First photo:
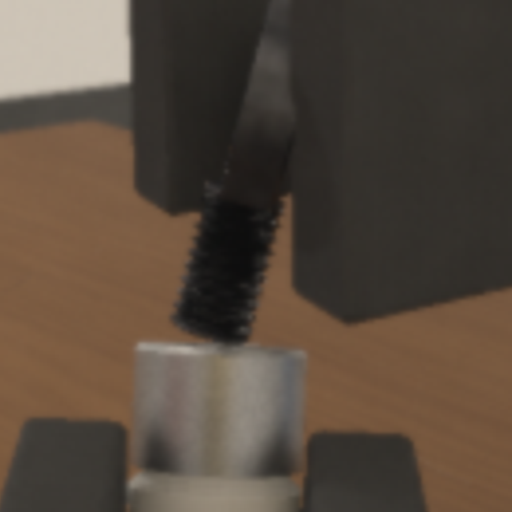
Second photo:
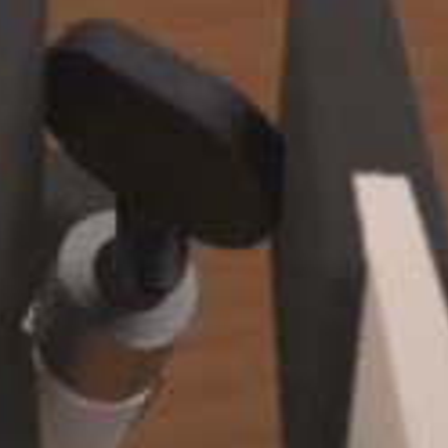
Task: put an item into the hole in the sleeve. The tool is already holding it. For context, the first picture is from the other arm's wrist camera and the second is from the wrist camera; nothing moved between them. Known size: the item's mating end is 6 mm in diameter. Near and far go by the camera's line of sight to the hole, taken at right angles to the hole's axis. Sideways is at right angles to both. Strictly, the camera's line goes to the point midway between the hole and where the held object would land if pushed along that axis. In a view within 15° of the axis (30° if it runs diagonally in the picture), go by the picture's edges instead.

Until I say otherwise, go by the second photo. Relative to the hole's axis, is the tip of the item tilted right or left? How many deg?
Right, 14°

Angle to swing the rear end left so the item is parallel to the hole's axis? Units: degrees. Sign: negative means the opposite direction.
-14

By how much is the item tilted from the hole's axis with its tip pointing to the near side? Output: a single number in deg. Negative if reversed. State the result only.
-11

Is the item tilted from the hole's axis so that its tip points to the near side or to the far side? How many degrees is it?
Far side, 11°

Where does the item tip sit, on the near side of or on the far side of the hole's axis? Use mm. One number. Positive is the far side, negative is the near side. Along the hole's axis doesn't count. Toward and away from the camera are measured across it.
1

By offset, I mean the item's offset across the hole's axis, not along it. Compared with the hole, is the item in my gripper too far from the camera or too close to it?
It's too far from the camera.

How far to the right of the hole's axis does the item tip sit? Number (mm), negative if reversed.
1

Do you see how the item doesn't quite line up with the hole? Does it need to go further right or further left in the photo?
It needs to go further left.
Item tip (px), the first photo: (209, 330)
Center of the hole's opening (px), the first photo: (221, 346)
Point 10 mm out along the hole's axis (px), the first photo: (227, 201)
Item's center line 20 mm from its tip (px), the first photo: (283, 53)
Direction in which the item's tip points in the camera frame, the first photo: [-0.25, 0.96, 0.08]
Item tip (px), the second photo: (150, 265)
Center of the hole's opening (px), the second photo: (132, 272)
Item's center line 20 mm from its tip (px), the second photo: (160, 107)
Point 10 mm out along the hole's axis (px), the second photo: (174, 195)
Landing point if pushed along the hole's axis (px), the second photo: (146, 272)
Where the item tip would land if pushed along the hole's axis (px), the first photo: (208, 345)
